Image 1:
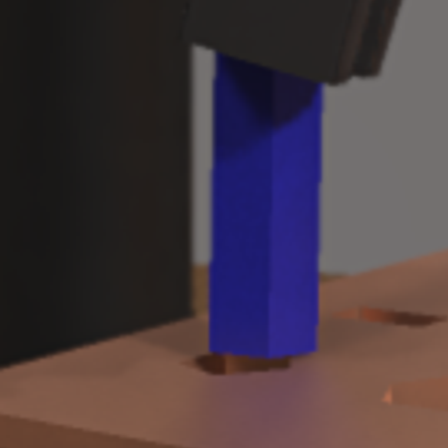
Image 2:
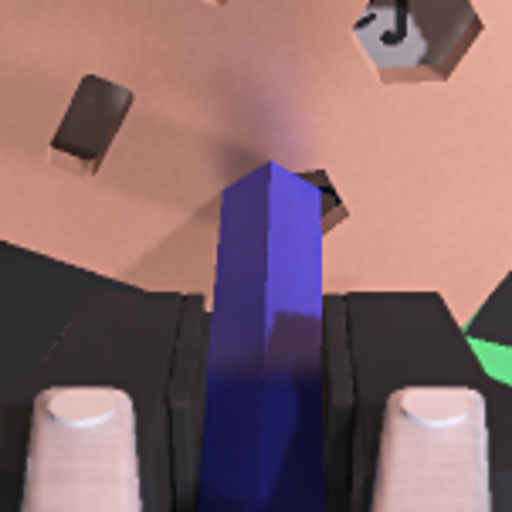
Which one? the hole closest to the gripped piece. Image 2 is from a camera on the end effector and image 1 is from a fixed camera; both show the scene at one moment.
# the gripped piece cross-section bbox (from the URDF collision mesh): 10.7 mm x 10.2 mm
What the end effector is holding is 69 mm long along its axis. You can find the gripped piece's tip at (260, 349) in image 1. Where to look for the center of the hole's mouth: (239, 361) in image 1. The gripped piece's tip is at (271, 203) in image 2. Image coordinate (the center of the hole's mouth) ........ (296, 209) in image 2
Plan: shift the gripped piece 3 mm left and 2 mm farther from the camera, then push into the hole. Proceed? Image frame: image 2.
No. That move goes the wrong way. Tilt the gripped piece's back end 4.2° right and 2.8° farther from the camera, pivoting on its tip. Roll it 28.6° clockwise, as seen from its back end. Move the gripped piece 3 mm right and 2 mm farther from the camera. Then slide it straight in.
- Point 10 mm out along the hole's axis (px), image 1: (236, 260)
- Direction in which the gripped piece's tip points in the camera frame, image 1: [-0.02, 0.99, 0.10]
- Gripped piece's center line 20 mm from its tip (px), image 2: (267, 320)
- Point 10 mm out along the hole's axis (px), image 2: (303, 267)
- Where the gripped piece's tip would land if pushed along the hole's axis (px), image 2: (271, 199)
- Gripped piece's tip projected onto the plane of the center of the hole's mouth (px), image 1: (260, 355)
